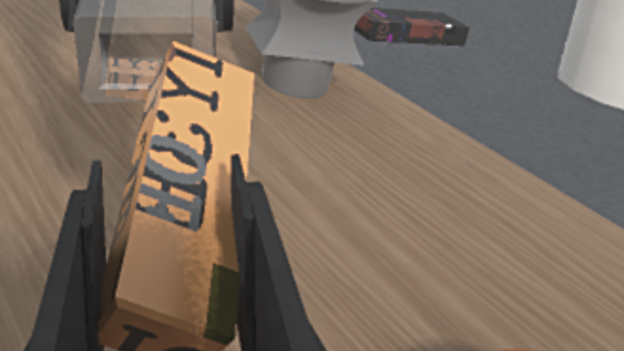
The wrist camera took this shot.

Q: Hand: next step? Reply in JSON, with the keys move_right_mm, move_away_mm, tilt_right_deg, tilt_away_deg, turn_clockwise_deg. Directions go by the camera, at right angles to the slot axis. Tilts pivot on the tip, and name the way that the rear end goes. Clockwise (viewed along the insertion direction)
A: {"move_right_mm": -10.2, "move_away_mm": 1.0, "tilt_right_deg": 7, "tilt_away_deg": -1, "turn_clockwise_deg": -22}
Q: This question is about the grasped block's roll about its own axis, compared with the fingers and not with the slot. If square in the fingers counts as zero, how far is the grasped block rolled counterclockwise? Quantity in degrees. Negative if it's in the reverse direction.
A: -22
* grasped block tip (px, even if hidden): (202, 74)
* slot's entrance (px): (146, 61)
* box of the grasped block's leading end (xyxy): [157, 42, 248, 105]
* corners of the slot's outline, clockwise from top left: (98, 35), (192, 36), (192, 86), (103, 86)
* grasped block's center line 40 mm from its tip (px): (167, 291)
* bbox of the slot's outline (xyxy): [98, 35, 192, 86]
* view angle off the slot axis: 42°
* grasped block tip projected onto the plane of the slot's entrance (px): (202, 59)
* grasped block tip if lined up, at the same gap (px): (145, 77)
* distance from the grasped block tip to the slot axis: 10.2 mm
